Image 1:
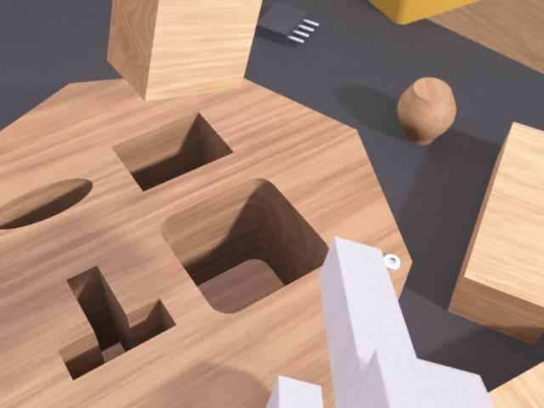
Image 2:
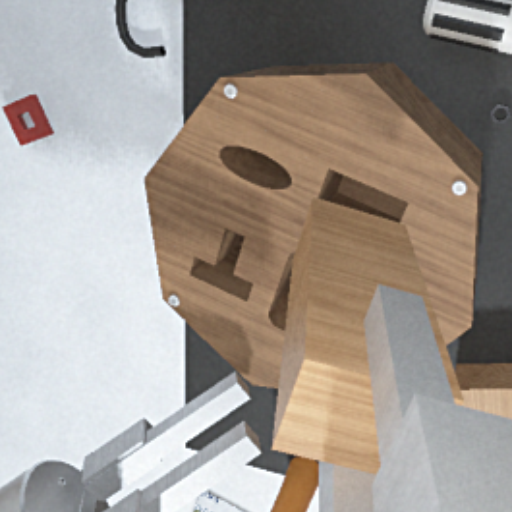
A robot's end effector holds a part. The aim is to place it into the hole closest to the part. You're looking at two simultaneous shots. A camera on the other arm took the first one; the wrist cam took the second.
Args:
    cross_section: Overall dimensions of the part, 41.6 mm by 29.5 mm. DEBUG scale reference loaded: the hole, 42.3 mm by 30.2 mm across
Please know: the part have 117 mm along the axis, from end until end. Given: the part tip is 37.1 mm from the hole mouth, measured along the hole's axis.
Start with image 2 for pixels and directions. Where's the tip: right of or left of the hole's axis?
Right
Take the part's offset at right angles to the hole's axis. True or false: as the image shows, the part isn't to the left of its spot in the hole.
True
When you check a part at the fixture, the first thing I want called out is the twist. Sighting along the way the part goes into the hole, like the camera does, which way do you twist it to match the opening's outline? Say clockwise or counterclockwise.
clockwise
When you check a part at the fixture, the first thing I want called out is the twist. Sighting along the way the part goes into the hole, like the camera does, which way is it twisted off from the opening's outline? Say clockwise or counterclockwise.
counterclockwise
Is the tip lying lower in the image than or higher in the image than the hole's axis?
Lower
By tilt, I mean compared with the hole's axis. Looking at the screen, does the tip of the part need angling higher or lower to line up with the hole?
Lower
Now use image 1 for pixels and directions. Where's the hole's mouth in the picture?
(172, 149)
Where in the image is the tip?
(175, 74)
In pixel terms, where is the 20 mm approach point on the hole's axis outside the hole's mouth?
(168, 113)
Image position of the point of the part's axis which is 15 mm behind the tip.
(181, 37)
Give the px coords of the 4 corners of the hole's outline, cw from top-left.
(110, 146), (198, 111), (234, 152), (143, 191)
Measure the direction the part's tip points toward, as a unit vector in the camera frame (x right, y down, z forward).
[-0.24, 0.76, 0.60]
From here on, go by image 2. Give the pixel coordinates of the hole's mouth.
(357, 212)
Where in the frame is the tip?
(348, 241)
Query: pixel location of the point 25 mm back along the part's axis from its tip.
(351, 266)
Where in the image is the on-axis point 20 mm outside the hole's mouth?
(347, 225)
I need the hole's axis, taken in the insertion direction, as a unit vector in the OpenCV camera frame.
[0.27, -0.35, 0.90]
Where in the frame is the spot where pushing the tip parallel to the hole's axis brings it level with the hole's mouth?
(366, 215)
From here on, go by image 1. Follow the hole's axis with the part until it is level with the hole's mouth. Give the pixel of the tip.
(181, 144)
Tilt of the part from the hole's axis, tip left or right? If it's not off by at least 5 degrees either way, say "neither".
Left
